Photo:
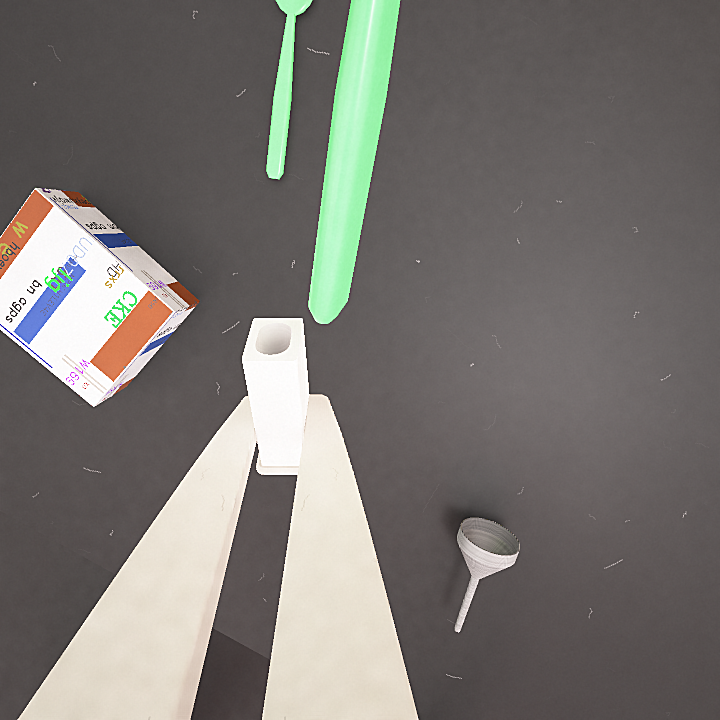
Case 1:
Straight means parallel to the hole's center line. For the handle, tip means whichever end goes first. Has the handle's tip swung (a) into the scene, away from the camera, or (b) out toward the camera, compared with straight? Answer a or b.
a
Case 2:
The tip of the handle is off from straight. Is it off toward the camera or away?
away
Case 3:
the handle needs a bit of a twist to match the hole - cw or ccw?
ccw
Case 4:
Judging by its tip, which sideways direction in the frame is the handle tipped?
Left
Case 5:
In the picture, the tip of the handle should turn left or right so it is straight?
right
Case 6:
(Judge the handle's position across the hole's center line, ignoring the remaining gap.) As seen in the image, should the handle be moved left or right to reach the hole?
Left
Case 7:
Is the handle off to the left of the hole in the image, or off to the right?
It's off to the right.
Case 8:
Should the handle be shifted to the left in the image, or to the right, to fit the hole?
It should be shifted to the left.
